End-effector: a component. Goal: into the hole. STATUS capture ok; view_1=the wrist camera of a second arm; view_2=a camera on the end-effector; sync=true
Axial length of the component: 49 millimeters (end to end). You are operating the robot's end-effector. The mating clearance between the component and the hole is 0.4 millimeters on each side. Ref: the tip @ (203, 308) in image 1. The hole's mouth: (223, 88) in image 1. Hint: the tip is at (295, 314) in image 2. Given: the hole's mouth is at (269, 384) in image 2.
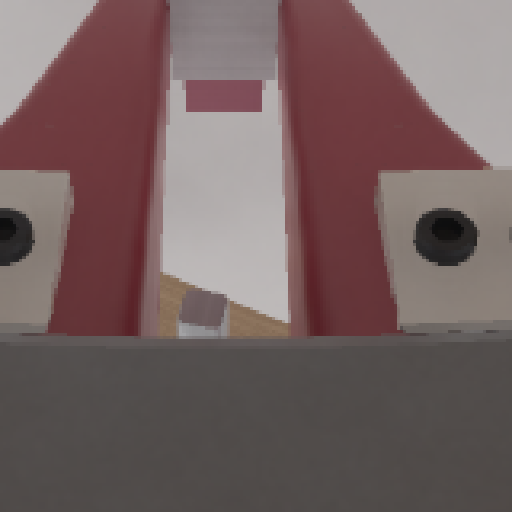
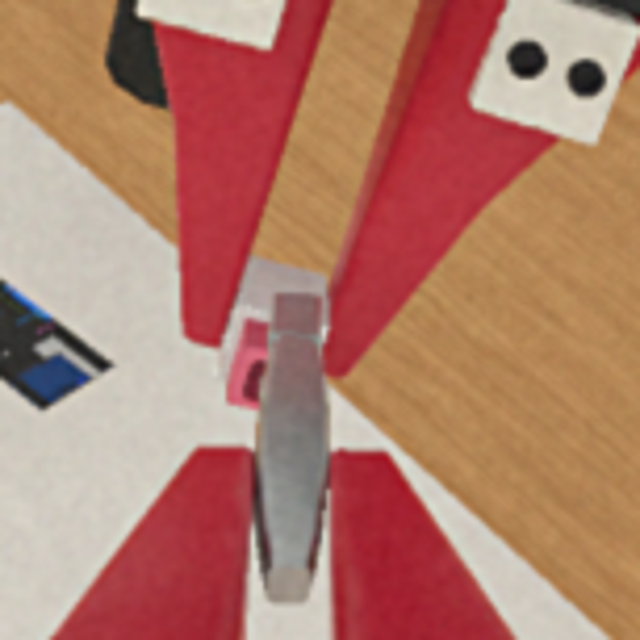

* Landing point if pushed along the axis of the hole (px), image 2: (295, 239)
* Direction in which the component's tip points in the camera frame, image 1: [0.01, -0.77, -0.64]
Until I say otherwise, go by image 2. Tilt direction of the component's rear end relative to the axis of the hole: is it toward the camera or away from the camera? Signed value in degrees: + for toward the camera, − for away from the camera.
0
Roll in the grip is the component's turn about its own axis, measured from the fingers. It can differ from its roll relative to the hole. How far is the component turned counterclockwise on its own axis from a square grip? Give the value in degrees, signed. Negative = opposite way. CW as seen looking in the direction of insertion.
-3
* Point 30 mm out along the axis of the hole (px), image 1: (223, 227)
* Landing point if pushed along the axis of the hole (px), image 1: (200, 215)
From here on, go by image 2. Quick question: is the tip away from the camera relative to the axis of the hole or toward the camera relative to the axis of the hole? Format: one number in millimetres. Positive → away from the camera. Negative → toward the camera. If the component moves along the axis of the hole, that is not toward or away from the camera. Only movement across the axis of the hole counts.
-22.3
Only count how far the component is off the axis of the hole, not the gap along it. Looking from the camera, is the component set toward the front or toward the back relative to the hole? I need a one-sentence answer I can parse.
It is set toward the front.
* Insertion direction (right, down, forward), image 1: [0.00, -0.78, -0.63]
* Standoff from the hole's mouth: 20.0 mm
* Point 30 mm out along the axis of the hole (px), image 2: (265, 515)
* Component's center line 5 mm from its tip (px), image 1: (203, 328)
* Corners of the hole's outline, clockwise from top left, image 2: (252, 357), (300, 369), (286, 409), (239, 398)
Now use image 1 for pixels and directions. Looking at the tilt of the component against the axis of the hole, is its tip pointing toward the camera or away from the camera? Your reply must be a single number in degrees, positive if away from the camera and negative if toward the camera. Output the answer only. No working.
-1
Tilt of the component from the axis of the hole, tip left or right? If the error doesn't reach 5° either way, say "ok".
ok
